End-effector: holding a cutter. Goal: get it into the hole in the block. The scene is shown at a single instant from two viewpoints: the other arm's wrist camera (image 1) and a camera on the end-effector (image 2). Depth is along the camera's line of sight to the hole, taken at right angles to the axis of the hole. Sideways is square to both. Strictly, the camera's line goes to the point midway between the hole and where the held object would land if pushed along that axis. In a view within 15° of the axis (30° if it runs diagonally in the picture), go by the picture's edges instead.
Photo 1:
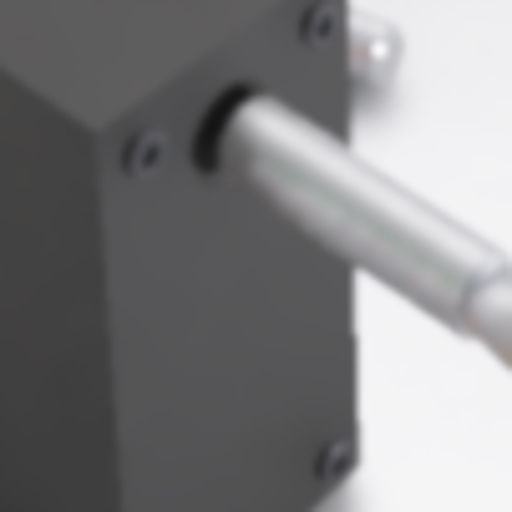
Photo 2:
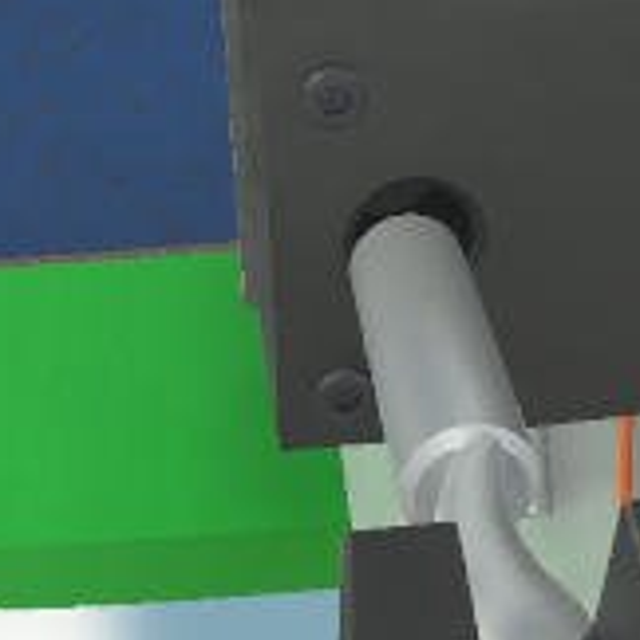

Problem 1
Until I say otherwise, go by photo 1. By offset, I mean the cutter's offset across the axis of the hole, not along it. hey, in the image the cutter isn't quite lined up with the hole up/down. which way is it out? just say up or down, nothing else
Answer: up

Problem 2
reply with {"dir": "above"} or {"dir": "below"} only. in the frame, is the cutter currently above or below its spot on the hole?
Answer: {"dir": "above"}

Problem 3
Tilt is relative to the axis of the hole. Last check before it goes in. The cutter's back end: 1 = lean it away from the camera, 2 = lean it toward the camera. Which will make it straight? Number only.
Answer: 1

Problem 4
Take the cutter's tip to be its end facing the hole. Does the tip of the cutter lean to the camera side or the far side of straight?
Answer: It leans to the far side, by 2°.

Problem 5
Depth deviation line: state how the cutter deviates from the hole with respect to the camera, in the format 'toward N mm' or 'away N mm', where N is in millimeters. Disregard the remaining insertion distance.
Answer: toward 1.1 mm
